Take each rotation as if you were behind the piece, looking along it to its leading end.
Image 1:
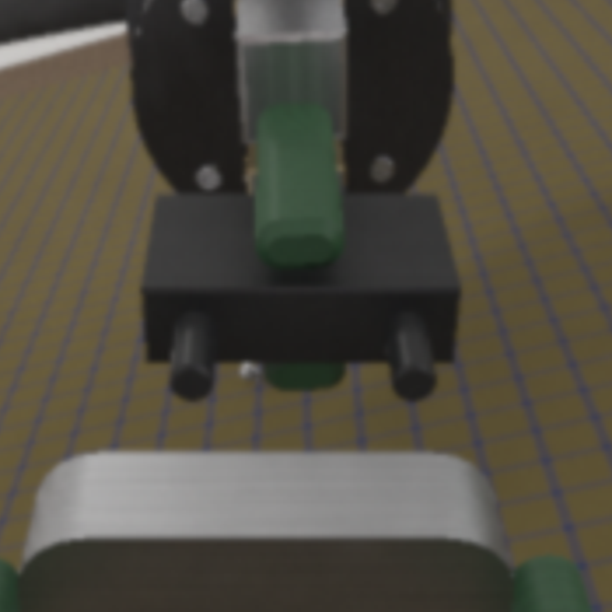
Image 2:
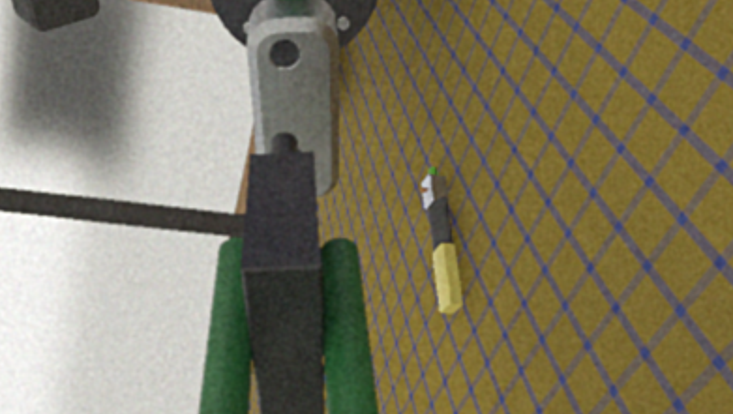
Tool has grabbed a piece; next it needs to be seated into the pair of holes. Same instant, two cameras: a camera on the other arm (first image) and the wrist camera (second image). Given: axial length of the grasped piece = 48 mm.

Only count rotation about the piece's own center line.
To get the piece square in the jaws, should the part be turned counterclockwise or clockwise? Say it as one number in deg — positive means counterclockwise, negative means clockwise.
-3
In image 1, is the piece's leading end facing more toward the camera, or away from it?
Toward
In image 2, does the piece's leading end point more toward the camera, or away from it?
Away
